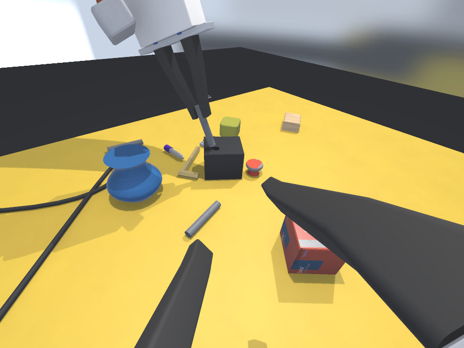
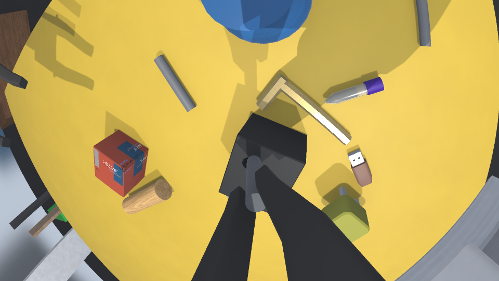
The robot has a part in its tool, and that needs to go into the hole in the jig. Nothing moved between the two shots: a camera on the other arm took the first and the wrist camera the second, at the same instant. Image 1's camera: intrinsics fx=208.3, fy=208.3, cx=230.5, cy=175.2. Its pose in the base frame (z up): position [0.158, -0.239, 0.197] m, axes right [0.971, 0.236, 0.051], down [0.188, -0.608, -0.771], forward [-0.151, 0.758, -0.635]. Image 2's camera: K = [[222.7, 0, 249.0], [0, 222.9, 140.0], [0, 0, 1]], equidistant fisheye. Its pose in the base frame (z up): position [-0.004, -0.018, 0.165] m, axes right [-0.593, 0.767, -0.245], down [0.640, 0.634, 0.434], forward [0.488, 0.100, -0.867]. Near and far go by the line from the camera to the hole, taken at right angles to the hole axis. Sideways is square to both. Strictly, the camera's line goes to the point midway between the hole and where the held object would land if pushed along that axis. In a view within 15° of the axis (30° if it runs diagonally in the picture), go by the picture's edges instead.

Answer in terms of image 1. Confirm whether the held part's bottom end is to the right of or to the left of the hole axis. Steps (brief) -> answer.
Tip at (212,145), hole at (216,148)
Gap along the axis ≈ 3.4 mm
Pushed straight in, it lands at (212,147)
Its miss has a component of 3.6 px to the left
Scale that way ≈ 0.69 px/mm
Offset = 3.6 / 0.69 = 5.2 mm
=> left

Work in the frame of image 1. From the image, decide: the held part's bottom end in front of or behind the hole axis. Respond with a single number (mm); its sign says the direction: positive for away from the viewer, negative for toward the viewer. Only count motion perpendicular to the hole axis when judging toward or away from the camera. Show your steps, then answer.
Image 1: tip at (212,145), hole at (216,148)
Image 2: tip at (253,162), hole at (248,163)
Let g be the gap along the axis, d the offset away from image 1's camera, and s the offset to the right in image 1
s ≈ -5.2 mm
In image 1 it looks 4.3 mm out along the axis: 0.85 g + 0.53 d + 0.01 s = 4.3
In image 2 it looks 2.7 mm across the axis (right is positive): 1.0 d + 0.01 s = 2.7
Solving: g = 3.4 mm, d = 2.8 mm
=> 2.8

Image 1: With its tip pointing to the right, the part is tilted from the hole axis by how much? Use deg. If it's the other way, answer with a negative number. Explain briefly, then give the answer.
Tip at (212,145)
50 mm back along its center line: (200,111)
If it were straight, that would be at (212,112)
The difference has a component of 12.1 px to the left
At about 0.77 px/mm, that's 12.1 / 0.77 = 15.7 mm
Its tail end leans asin(15.7 / 50) = 18° that way, so its tip points to the right
=> 18

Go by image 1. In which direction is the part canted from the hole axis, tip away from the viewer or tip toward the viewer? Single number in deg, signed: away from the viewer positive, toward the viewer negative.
-8

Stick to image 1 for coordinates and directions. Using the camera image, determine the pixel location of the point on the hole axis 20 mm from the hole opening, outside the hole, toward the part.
(216,136)

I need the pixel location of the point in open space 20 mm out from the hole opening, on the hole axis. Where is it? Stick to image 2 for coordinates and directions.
(241,179)

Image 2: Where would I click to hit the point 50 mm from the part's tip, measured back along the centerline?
(255,194)

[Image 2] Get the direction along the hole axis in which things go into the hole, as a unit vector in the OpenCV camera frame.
[0.25, -0.43, 0.87]

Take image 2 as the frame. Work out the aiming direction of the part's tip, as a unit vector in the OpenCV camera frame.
[0.00, -0.21, 0.98]

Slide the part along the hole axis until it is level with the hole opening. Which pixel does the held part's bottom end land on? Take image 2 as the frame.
(254,159)
